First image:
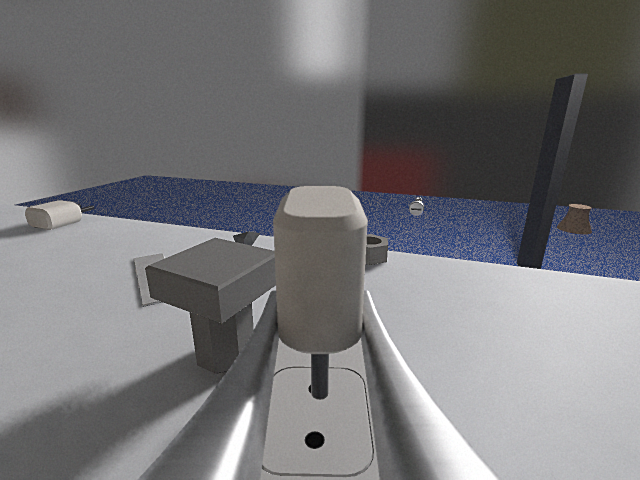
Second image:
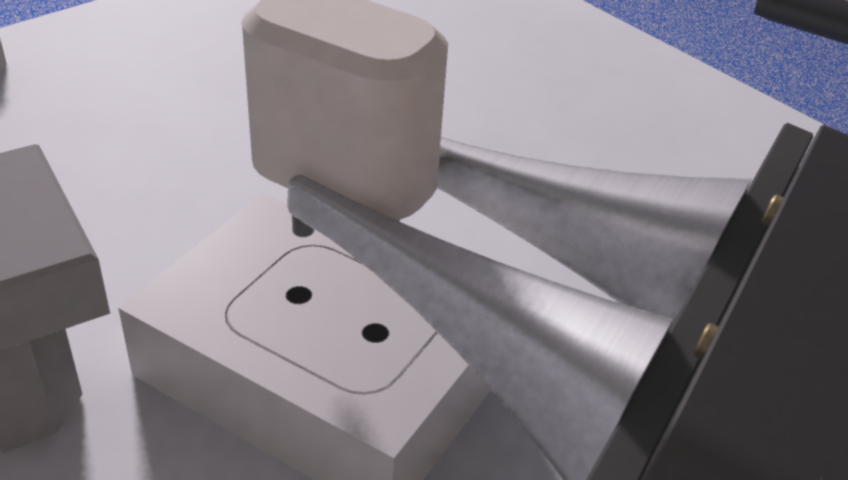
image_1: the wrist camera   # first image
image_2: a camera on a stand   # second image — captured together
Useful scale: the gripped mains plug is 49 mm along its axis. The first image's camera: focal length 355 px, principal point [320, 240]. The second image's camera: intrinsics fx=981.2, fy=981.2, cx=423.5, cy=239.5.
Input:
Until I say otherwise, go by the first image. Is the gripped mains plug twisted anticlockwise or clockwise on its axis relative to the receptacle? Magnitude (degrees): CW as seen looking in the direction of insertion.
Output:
1° anticlockwise

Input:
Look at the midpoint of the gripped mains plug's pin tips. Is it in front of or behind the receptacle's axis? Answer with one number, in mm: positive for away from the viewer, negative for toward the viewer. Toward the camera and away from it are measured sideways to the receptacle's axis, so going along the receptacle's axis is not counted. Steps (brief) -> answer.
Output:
The first image: tip at [319, 369], receptacle at [315, 412]
The second image: tip at [343, 249], receptacle at [336, 313]
Let g be the gap along the axis, d the offset away from the first image's camera, and s the offset to the right in the first image
s ≈ 1.2 mm
In the first image it looks 10.9 mm out along the axis: 0.69 g + 0.72 d - 0.01 s = 10.9
In the second image it looks 1.5 mm across the axis (right is positive): -0.83 d + 0.56 s = 1.5
Solving: g = 16.9 mm, d = -1.0 mm
Answer: -1.0
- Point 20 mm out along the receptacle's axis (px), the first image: [315, 357]
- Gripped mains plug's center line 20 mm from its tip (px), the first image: [319, 307]
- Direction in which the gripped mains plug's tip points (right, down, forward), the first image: [0.00, 0.94, 0.35]
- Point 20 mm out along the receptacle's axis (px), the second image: [336, 238]
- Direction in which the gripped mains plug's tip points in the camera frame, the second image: [-0.05, 0.76, 0.65]
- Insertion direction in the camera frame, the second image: [-0.05, 0.76, 0.65]
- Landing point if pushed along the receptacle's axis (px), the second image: [343, 312]
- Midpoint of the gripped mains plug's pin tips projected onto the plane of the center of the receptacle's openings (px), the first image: [319, 414]
